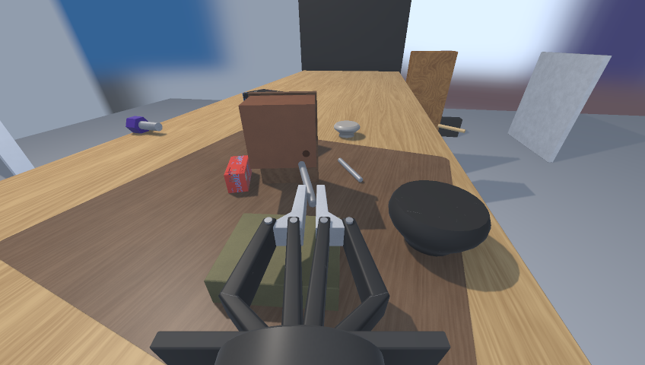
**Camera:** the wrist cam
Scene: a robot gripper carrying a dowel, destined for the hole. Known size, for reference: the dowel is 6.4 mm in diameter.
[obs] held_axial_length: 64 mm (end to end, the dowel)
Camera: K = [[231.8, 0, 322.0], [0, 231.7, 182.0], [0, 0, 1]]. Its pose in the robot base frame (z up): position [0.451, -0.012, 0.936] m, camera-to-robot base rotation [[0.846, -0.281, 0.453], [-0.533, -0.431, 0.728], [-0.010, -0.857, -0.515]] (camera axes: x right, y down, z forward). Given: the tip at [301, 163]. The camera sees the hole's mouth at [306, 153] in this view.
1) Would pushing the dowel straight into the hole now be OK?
No. Tilt the dowel's rear end 10 degrees left, pivoting on its tip. Shift the dowel 4 mm right and 7 mm to the near side. Then push it straight in.
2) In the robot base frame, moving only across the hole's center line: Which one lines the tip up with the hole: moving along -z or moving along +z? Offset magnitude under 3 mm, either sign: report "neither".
+z
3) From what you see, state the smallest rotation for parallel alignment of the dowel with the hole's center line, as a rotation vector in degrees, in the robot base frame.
[-1, 1, -10]
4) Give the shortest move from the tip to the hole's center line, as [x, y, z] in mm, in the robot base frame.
[3.8, -2.2, 6.5]
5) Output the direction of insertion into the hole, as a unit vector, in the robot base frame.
[0.51, 0.86, 0.00]
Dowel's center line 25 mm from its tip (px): [305, 177]
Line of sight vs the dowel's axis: 28 degrees
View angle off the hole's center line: 24 degrees
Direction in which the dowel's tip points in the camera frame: [-0.21, -0.52, 0.83]
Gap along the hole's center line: 9 mm
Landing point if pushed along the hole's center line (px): [301, 159]
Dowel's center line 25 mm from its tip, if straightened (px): [300, 176]
